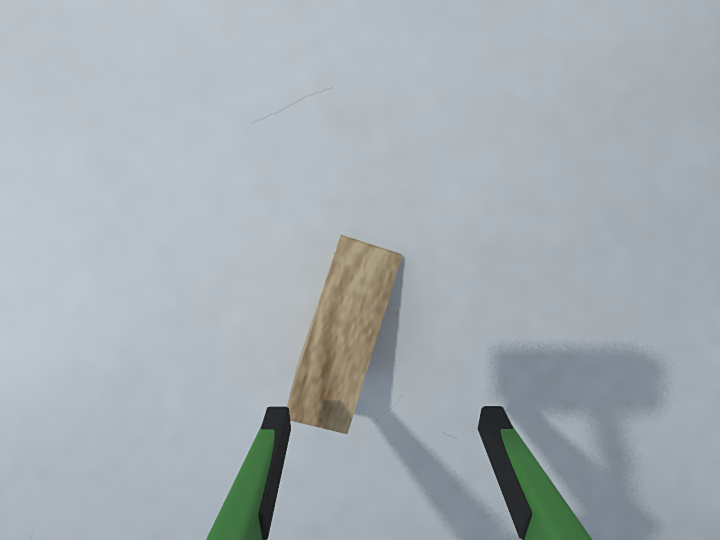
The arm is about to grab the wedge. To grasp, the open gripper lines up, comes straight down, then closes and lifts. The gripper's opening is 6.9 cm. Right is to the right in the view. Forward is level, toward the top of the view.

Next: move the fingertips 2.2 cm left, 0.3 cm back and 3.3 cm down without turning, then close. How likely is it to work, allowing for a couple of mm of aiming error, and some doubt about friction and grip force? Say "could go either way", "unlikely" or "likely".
could go either way
